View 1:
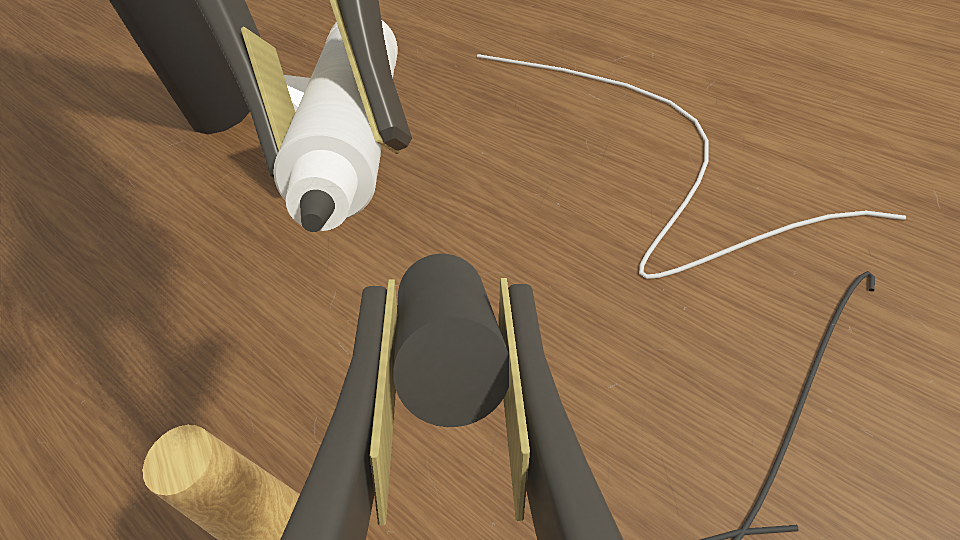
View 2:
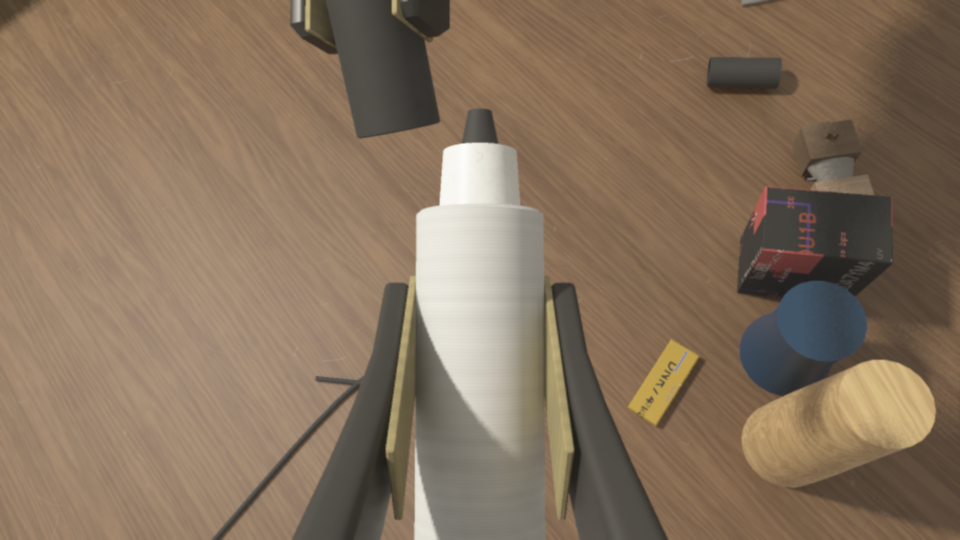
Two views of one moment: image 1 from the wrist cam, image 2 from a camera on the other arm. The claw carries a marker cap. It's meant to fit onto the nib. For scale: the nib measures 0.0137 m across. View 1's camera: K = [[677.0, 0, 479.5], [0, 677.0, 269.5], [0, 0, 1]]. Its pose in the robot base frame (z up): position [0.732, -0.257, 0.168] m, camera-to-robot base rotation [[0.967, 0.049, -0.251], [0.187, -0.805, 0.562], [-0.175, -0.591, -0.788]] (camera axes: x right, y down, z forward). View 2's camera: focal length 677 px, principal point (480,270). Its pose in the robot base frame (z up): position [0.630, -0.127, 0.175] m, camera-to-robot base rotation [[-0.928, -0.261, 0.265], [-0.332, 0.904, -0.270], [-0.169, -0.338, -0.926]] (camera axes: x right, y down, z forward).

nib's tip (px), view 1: (312,223)
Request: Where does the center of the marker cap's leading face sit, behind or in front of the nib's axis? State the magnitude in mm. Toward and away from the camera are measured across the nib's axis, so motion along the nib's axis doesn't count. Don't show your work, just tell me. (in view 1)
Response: 11.0 mm behind
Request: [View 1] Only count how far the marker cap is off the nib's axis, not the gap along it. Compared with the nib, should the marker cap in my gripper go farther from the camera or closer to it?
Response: It should go closer to the camera.
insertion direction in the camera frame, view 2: [0.00, 1.00, -0.06]
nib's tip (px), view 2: (480,111)
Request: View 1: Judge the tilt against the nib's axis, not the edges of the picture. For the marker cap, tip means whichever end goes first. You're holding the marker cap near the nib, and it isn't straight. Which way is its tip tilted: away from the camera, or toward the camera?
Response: away
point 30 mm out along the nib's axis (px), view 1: (282,326)
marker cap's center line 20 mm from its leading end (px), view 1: (446,329)
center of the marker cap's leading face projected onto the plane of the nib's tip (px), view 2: (399,145)
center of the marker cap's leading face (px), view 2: (399,130)
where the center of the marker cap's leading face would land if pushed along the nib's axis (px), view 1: (441,285)
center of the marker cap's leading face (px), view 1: (441,295)
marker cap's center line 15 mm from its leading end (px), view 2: (383,55)
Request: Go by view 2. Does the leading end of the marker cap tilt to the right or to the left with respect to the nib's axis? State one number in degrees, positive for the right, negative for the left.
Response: 12
